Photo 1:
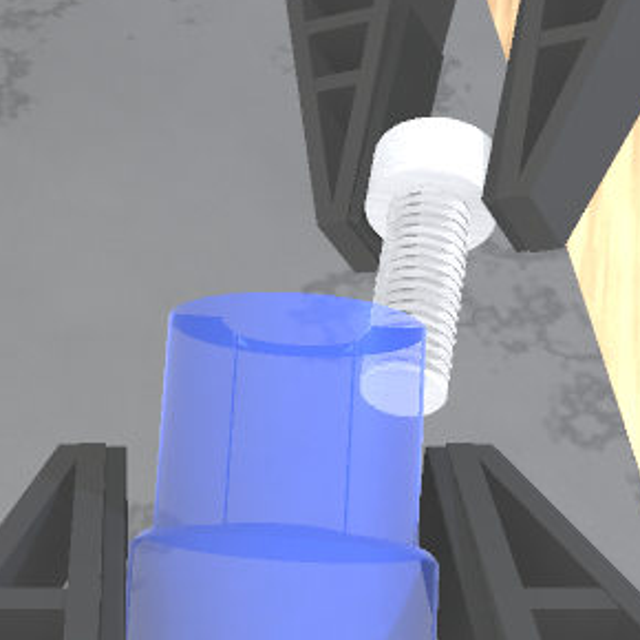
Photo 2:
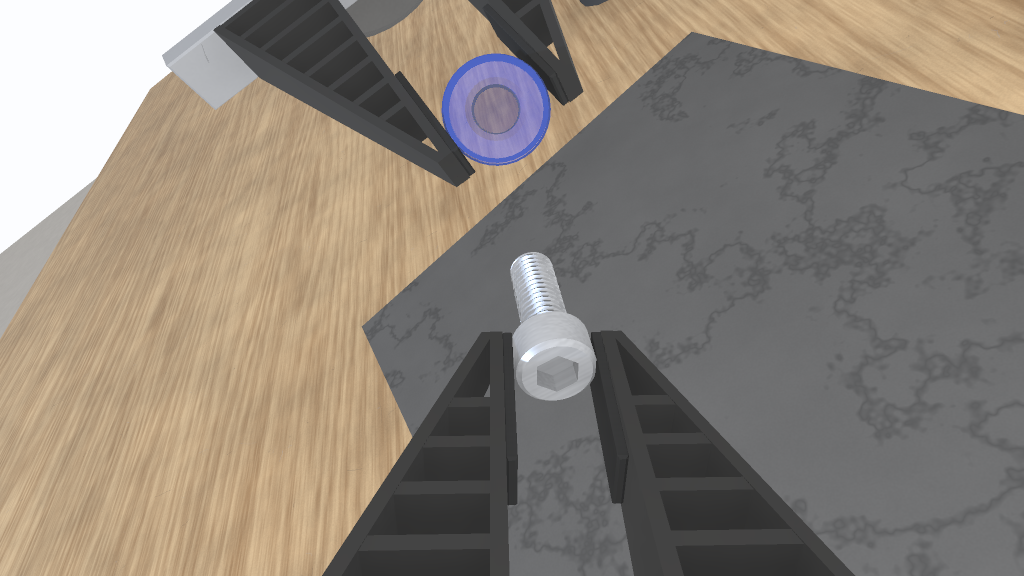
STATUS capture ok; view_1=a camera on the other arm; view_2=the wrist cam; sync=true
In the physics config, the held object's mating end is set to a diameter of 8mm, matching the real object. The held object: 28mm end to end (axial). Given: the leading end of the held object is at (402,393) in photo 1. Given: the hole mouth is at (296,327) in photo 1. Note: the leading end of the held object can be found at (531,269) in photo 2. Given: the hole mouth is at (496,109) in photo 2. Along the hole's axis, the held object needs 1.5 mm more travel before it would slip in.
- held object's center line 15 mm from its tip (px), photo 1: (422,261)
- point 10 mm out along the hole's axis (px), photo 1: (304,194)
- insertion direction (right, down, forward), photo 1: [-0.08, 0.97, -0.22]
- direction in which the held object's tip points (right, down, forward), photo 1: [-0.21, 0.80, -0.56]
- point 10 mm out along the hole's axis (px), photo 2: (495,108)
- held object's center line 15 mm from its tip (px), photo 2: (543,319)
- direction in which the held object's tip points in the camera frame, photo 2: [-0.11, -0.58, 0.81]
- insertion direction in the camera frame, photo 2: [-0.01, -0.23, 0.97]
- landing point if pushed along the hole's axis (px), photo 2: (530,267)
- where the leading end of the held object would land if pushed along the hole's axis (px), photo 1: (401,410)

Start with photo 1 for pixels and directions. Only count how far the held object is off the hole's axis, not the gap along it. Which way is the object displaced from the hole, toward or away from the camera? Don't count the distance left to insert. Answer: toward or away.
away

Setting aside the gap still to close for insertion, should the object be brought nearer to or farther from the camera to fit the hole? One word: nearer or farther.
nearer

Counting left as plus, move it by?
8.5 mm

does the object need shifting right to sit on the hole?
no

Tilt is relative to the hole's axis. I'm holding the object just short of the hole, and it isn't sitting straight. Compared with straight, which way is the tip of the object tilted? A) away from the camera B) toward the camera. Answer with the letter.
B

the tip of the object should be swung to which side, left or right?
right

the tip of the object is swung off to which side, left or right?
left

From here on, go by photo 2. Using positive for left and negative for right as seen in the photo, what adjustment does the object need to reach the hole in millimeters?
+6.3 mm
